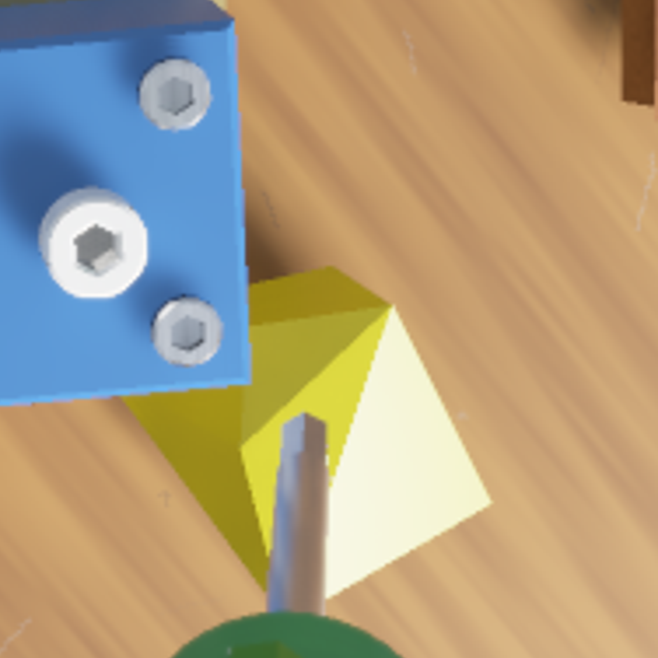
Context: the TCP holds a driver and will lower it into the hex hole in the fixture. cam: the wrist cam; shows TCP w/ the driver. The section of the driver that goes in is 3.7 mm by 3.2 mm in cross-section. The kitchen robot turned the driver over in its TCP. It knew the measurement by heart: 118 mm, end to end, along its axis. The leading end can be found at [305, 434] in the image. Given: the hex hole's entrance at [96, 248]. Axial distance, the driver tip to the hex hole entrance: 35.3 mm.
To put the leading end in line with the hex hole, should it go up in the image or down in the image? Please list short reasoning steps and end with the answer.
Leading end at [305, 434], hex hole at [96, 248]
Gap along the axis ≈ 35.3 mm
Pushed straight in, it lands at [228, 325]
Its miss has a component of 76.7 px down in the image
Scale that way ≈ 11.8 px/mm
Offset = 76.7 / 11.8 = 6.5 mm
Final answer: up
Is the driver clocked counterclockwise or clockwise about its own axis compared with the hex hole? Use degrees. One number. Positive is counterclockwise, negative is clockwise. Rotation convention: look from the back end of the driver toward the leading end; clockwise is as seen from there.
0
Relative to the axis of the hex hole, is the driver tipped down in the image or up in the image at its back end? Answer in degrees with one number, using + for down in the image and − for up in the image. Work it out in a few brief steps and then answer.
Leading end at [305, 434]
30 mm back along its center line: [297, 574]
If it were straight, that would be at [391, 556]
The difference has a component of 21.3 px down in the image
At about 15.02 px/mm, that's 21.3 / 15.02 = 1.4 mm
Its back end leans asin(1.4 / 30) = 3° that way, so its leading end points up in the image
Final answer: +3
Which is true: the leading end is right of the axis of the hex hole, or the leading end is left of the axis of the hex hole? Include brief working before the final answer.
Leading end at [305, 434], hex hole at [96, 248]
Gap along the axis ≈ 35.3 mm
Pushed straight in, it lands at [228, 325]
Its miss has a component of 135.5 px right
Scale that way ≈ 12.04 px/mm
Offset = 135.5 / 12.04 = 11.3 mm
Final answer: right
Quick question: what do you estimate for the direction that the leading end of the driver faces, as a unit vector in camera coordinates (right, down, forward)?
[0.20, -0.32, 0.92]
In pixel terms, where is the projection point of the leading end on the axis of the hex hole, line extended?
[154, 347]
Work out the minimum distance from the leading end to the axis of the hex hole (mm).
13.0
